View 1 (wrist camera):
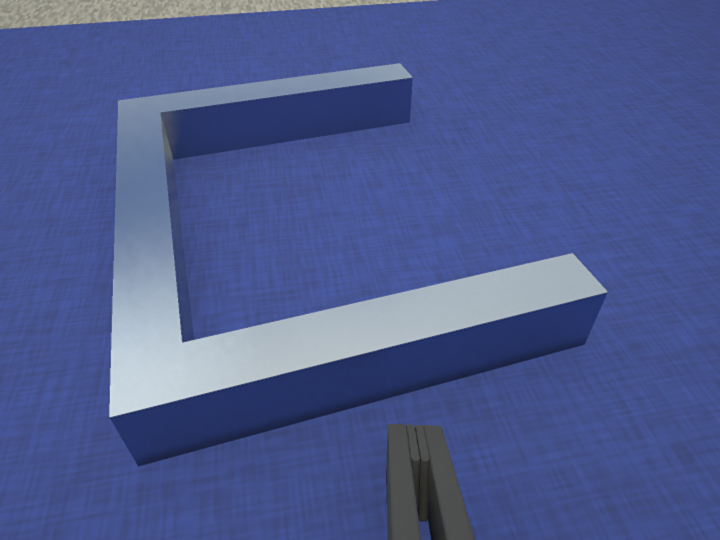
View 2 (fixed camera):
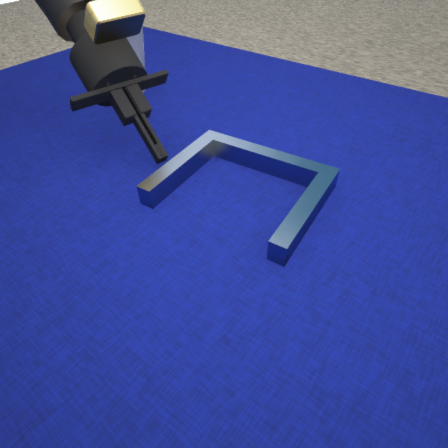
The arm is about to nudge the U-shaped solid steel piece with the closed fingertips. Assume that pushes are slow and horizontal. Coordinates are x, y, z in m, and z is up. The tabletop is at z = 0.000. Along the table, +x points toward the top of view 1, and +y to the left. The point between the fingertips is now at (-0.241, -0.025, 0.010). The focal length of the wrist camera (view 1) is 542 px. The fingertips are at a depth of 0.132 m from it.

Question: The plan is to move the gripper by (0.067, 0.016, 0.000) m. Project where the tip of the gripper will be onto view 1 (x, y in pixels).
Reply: (351, 265)

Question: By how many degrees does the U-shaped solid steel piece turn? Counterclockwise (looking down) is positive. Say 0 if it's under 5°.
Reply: 7
